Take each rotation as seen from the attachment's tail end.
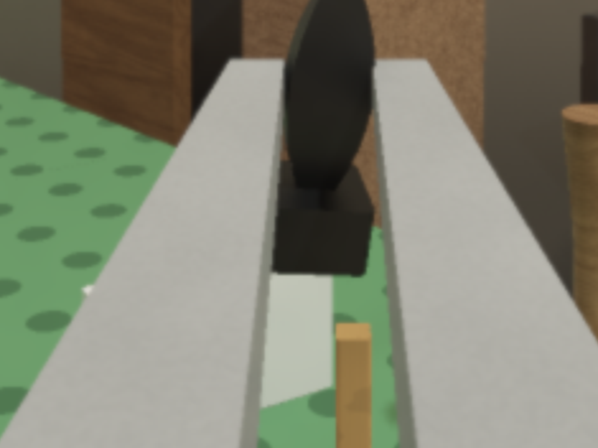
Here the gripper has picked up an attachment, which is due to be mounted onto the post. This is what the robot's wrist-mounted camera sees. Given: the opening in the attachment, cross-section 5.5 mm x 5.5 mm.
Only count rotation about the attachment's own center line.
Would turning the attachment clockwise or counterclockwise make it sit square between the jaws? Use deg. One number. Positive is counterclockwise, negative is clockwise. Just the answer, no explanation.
-9
